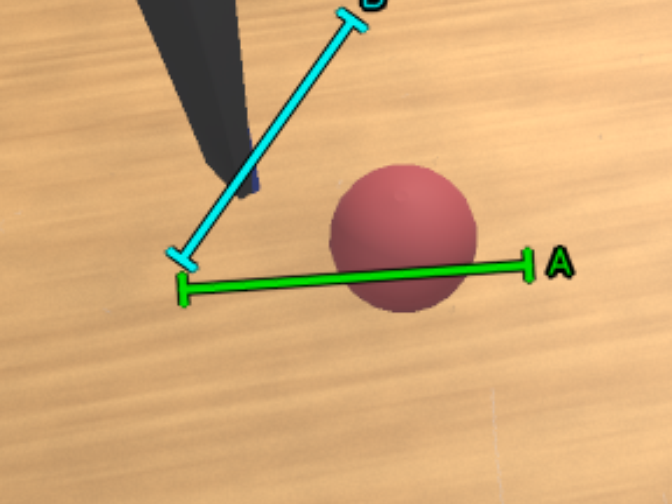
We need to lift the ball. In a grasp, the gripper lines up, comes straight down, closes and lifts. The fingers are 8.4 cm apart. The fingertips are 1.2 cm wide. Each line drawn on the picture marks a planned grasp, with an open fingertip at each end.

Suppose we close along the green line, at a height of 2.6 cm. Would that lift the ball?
No
